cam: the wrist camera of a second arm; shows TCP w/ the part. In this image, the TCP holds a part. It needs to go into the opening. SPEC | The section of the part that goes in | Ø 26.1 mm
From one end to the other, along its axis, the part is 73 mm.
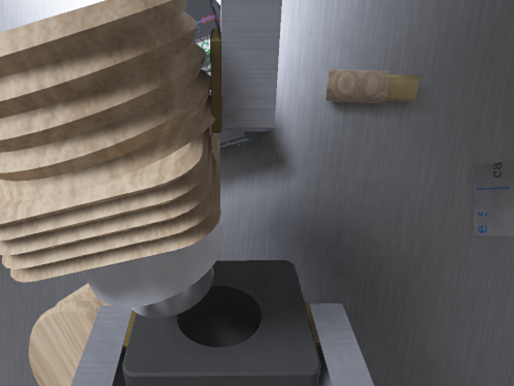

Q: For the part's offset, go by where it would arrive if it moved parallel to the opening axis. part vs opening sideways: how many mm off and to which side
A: 14 mm, left
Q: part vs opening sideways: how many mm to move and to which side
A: 14 mm, right
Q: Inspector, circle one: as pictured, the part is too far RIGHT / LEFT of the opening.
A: Left
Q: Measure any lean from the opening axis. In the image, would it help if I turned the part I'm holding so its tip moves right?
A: No
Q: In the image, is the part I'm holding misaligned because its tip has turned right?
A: Yes
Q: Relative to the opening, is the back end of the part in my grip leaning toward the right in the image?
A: No
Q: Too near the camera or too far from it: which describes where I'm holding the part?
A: Too near the camera.
